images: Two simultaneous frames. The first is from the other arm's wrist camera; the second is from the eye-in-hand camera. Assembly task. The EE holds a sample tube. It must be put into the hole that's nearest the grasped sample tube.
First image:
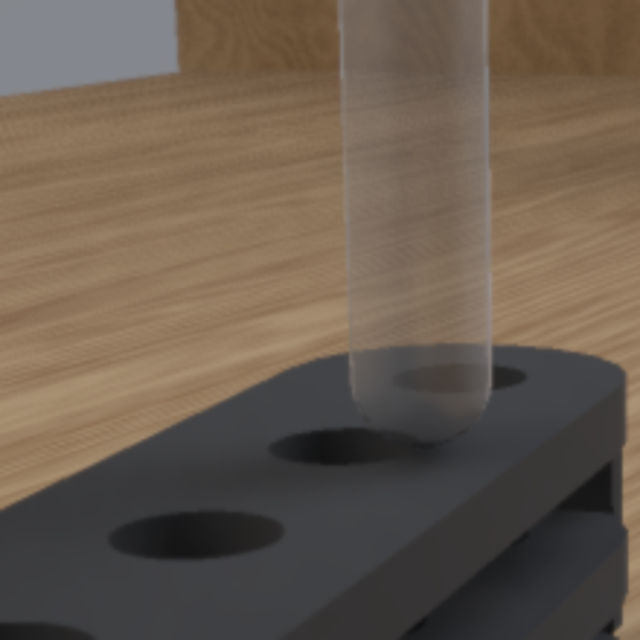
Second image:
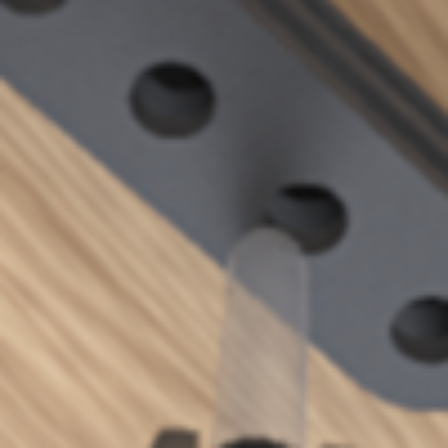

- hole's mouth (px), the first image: [345, 445]
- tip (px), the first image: [422, 445]
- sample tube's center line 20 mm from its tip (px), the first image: [416, 178]
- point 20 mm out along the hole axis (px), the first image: [335, 185]
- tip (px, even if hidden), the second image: [267, 246]
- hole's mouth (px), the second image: [306, 219]
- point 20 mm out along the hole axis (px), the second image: [305, 307]
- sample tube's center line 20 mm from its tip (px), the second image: [263, 338]
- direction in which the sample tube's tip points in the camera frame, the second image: [0.07, -0.39, 0.92]
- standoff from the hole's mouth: 0.07 cm
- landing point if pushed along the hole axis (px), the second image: [267, 244]
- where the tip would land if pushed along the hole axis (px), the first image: [422, 453]
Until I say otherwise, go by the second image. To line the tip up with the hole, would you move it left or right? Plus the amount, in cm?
0.52 cm right
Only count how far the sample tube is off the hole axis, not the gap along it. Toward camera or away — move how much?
4.3 mm toward the camera.
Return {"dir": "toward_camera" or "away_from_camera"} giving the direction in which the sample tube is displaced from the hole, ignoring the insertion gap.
{"dir": "away_from_camera"}
